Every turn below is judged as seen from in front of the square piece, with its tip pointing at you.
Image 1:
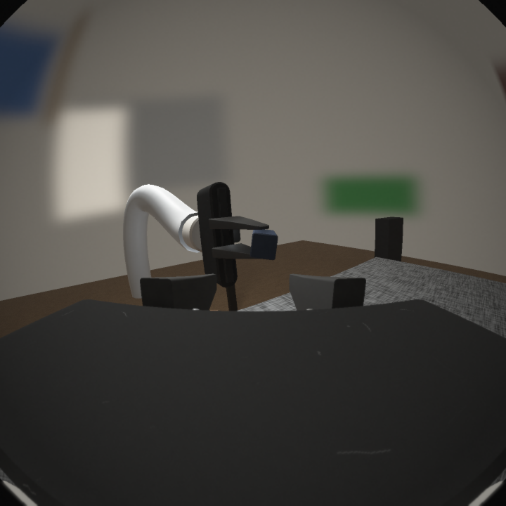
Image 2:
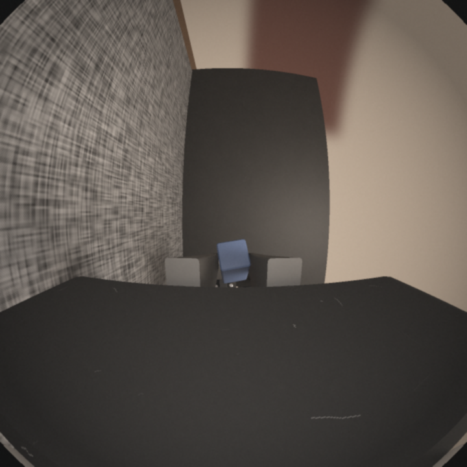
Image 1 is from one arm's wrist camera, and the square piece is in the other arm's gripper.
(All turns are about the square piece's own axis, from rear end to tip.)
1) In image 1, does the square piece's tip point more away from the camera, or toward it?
toward

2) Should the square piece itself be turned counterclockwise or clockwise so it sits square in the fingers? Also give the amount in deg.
counterclockwise, 11 degrees

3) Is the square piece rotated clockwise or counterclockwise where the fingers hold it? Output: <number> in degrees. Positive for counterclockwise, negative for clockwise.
-11
